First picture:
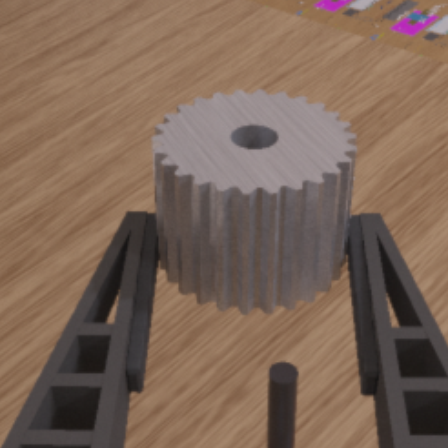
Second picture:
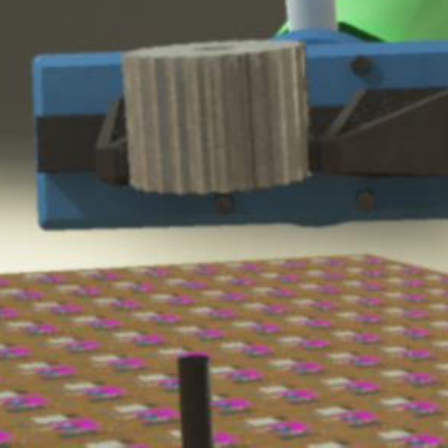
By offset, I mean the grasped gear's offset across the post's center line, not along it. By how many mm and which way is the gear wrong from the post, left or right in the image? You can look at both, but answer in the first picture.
5.8 mm left
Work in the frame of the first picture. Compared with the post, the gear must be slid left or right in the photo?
Right
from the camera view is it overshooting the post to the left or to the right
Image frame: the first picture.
to the left
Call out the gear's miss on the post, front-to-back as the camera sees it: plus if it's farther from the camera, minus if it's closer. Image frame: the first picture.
-2.6 mm
